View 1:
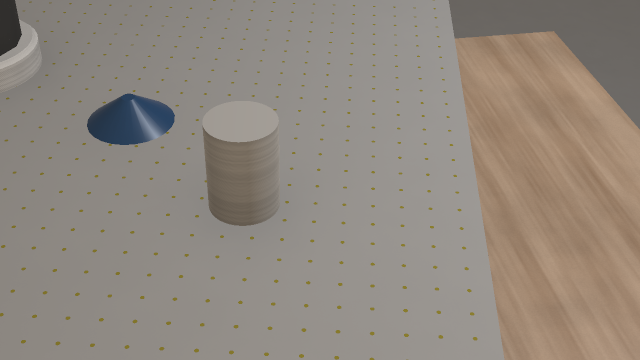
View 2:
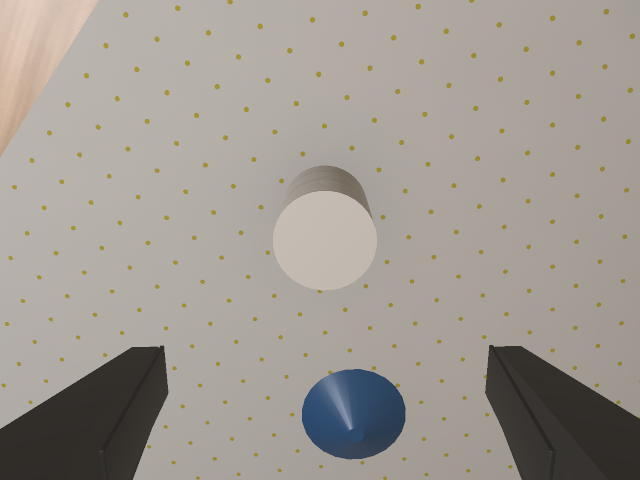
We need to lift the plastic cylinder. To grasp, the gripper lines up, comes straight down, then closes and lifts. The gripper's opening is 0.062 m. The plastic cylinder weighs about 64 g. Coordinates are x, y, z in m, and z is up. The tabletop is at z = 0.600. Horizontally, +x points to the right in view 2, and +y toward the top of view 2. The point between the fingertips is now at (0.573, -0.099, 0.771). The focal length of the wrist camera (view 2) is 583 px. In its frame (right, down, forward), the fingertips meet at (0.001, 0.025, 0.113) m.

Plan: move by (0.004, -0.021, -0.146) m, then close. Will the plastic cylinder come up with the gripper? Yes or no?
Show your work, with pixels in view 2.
Open fingertips: (265, 245) and (405, 245)
Their height above the table: 0.024 m
Way in: clear.
The fingers overlap it by 0.031 m from their tips.
Width at the pads: 0.038 m
Once gripped, the pads press on it about 10° from head-on.
Weight: about 64 g
Center of mass: (324, 222), 0.011 m horizontally from the middle of where it's gripped
The pads can hold that.
Answer: Yes

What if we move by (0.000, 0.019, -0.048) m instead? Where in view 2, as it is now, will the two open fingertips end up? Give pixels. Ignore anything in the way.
(208, 214) and (444, 213)
